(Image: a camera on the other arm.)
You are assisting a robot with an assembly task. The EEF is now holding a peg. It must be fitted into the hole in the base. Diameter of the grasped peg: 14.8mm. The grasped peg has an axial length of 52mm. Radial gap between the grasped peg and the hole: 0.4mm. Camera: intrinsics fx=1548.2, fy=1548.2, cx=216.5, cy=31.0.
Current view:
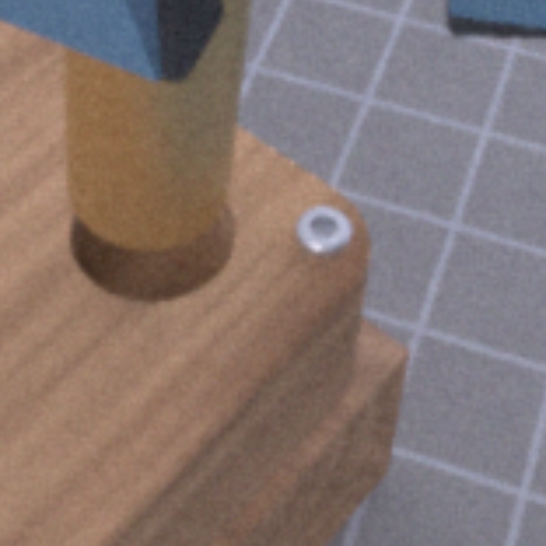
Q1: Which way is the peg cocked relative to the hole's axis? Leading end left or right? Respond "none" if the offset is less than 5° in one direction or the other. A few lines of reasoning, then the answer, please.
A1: Leading end at (147, 191)
10 mm back along its center line: (150, 127)
If it were straight, that would be at (144, 120)
The difference has a component of 5.4 px right
At about 11.62 px/mm, that's 5.4 / 11.62 = 0.5 mm
Its upper end leans asin(0.5 / 10) = 3° that way, so its leading end points left
Final answer: none
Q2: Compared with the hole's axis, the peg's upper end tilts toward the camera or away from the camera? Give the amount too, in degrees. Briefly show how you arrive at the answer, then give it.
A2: If it were straight, the peg would be seen about 38° from end-on
It's seen about 33° from end-on
Its upper end leans 38 - 33 = 5° toward the camera, so its leading end points away from the camera
Final answer: 5° toward
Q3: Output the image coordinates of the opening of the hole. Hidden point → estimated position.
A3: (152, 232)
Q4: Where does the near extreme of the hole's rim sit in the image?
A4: (155, 302)
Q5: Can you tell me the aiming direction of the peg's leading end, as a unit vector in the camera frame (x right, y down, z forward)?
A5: [-0.06, 0.63, 0.77]
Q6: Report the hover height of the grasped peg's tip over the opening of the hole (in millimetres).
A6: 6.0
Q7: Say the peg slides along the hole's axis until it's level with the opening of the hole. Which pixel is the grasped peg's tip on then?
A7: (149, 230)
